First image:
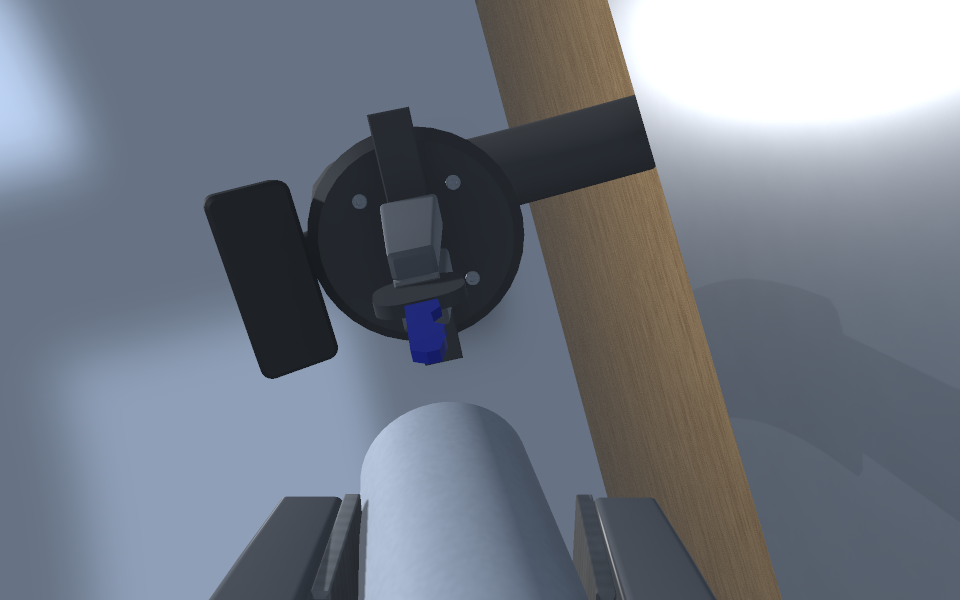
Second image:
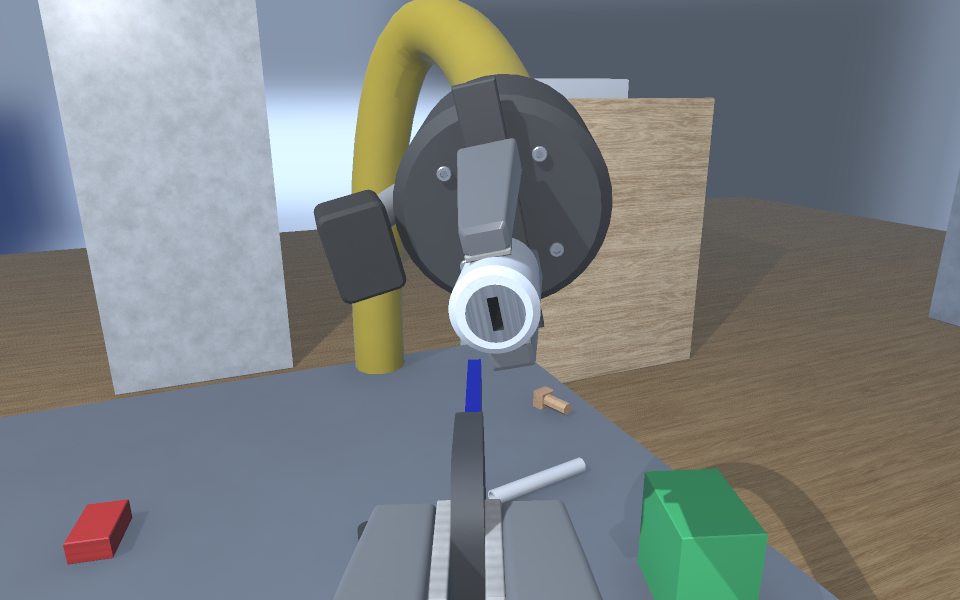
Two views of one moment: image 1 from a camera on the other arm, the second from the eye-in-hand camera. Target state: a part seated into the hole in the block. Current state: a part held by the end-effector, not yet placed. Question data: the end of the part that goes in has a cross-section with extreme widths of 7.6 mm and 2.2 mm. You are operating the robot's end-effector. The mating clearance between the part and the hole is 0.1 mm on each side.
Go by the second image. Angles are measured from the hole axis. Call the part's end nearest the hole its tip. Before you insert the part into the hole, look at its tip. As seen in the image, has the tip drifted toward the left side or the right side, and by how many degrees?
The left side, 4.2 degrees
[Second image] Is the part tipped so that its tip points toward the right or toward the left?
Its tip points toward the left.
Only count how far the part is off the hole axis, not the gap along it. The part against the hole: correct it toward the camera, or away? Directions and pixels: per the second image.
toward the camera
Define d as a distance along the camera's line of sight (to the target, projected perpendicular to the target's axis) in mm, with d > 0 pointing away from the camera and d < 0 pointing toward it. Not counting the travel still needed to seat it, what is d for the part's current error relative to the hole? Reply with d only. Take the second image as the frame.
2.1
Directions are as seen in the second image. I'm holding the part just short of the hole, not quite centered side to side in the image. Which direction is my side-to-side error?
Leftward.
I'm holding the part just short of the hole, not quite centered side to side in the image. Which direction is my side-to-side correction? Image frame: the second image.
Rightward.
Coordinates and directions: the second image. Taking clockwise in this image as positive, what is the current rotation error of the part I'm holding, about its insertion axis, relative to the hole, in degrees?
+10.0°
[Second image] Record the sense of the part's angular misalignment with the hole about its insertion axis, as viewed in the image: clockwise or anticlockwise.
clockwise
